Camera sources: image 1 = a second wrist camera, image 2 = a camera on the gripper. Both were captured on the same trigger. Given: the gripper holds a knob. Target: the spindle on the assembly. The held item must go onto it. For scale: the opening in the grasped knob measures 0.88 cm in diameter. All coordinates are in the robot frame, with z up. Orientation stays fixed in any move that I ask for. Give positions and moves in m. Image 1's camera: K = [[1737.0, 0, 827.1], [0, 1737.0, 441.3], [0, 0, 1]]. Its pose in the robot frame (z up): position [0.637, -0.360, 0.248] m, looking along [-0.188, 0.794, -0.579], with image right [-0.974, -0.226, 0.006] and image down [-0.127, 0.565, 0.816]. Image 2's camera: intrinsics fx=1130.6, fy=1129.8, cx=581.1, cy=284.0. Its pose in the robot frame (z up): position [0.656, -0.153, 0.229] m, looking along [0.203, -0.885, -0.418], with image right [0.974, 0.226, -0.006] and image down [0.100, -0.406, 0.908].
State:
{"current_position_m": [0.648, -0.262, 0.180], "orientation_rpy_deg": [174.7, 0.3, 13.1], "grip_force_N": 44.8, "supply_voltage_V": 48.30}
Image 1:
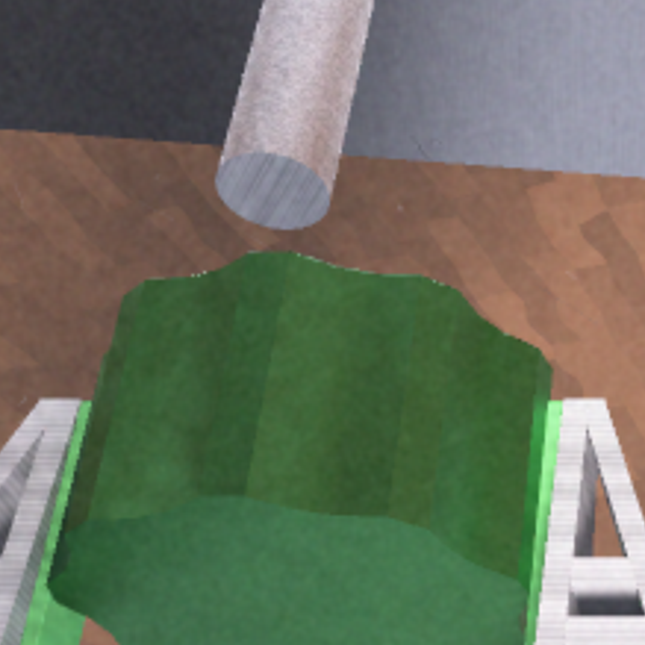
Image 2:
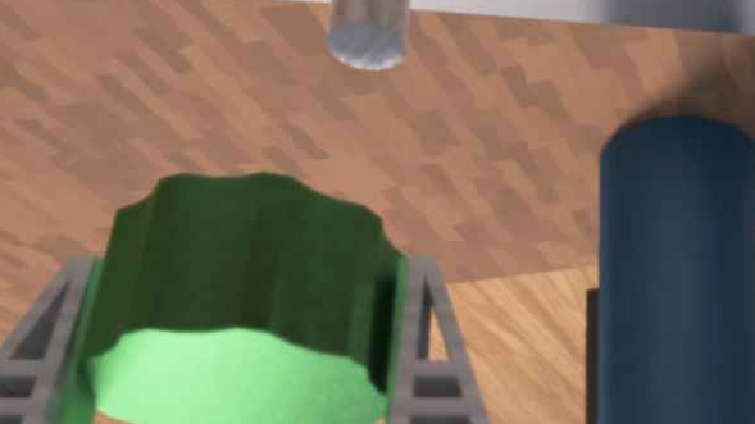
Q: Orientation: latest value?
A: [174.7, 0.3, 13.1]
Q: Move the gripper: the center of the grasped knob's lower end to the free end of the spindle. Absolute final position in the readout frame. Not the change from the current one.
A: [0.656, -0.255, 0.158]
